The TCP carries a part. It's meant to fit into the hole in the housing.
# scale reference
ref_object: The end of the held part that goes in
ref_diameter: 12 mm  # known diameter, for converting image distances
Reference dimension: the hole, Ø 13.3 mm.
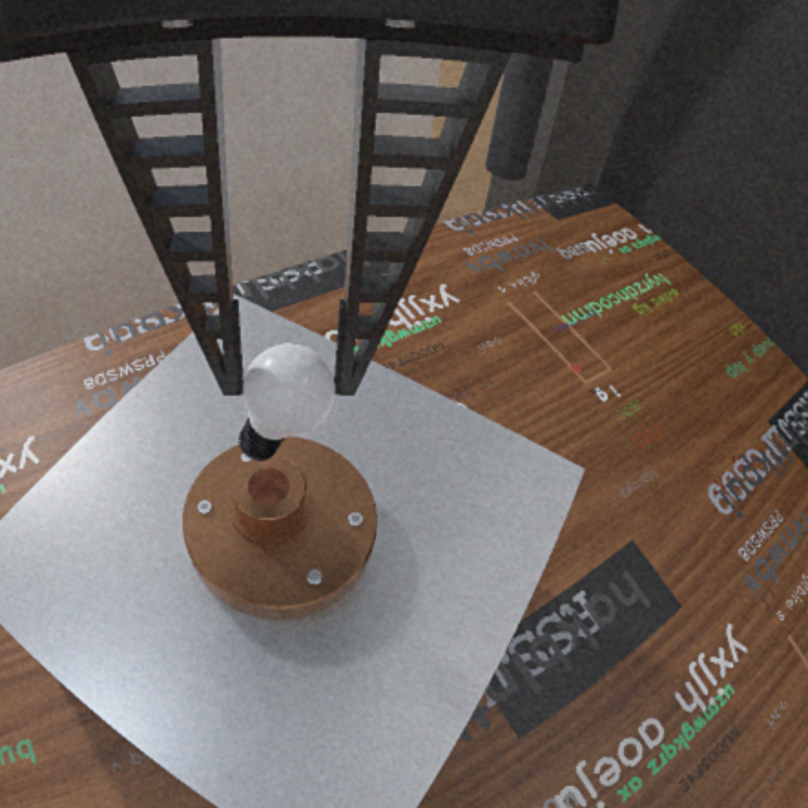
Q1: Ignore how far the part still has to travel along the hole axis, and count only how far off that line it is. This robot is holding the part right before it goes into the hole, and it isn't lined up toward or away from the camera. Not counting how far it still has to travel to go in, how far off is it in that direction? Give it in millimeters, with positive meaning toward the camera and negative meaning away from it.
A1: -3.3 mm

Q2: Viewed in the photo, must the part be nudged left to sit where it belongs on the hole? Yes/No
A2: No

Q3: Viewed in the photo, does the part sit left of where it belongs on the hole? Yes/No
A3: Yes

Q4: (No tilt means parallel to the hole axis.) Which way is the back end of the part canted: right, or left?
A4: It's canted right.

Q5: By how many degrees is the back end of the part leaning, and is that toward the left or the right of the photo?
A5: 21°, toward the right.

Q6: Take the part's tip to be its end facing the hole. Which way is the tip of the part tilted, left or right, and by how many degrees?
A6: Left, 21 degrees
